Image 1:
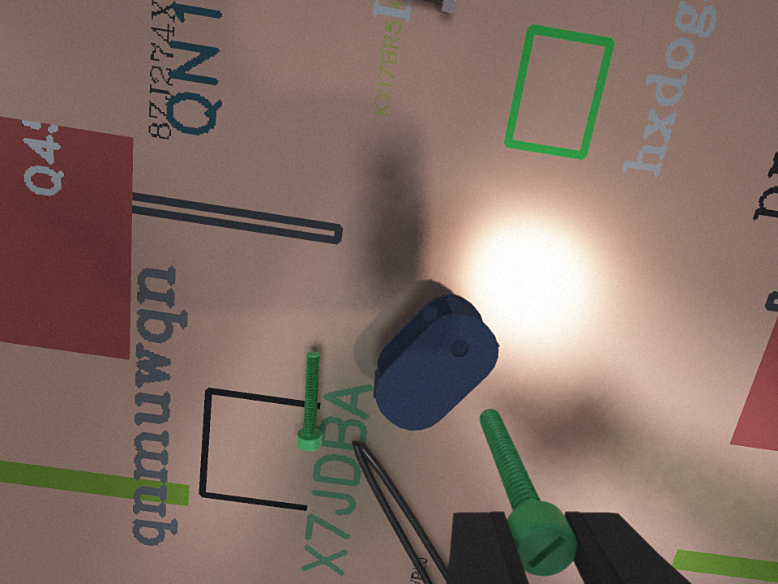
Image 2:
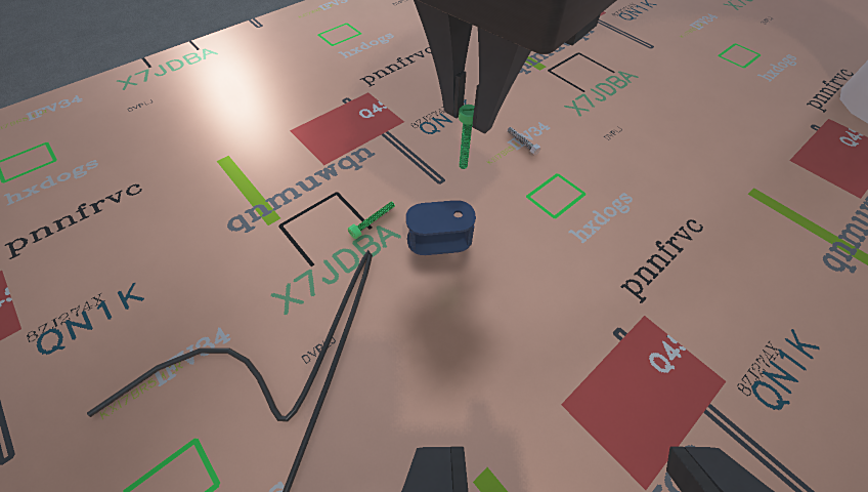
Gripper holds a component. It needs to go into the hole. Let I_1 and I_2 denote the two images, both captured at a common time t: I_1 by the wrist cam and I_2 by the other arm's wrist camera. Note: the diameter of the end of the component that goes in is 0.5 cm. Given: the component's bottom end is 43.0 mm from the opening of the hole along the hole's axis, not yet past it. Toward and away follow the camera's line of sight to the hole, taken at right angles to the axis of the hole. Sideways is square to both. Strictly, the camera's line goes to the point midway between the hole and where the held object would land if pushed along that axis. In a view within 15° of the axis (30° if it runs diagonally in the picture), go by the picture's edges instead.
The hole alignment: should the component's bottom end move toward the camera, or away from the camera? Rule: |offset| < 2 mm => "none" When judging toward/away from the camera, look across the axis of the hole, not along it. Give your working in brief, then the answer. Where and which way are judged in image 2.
Image 2: tip at x=463, y=166, hole at x=458, y=213
Image 1: tip at x=489, y=418, hole at x=459, y=348
Let g be the gap along the axis, d the offset away from image 2's camera, and s the offset to the right in image 2
s ≈ 0.1 mm
In image 2 it looks 26.8 mm out along the axis: 0.63 g + 0.78 d = 26.8
In image 1 it looks 16.9 mm out along the axis: 0.39 g - 0.91 d - 0.17 s = 16.9
Solving: g = 42.8 mm, d = -0.2 mm
So: none

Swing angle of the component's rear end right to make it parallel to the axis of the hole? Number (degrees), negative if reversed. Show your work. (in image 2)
Tip at x=463, y=166
30 mm back along its center line: x=467, y=123
If it were straight, that would be at x=467, y=123
The difference has a component of 0.0 px right
At about 1.99 px/mm, that's 0.0 / 1.99 = 0.0 mm
Its rear end leans asin(0.0 / 30) = 0° that way
So: 0
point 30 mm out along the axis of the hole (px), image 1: x=477, y=391
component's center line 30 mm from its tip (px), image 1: x=529, y=512
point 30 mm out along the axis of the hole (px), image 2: x=461, y=182
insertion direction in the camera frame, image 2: [-0.01, 0.56, 0.83]
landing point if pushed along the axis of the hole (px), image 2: x=458, y=214
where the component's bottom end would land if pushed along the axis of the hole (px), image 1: x=460, y=348

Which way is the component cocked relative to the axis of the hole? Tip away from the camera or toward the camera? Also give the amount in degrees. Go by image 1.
0°
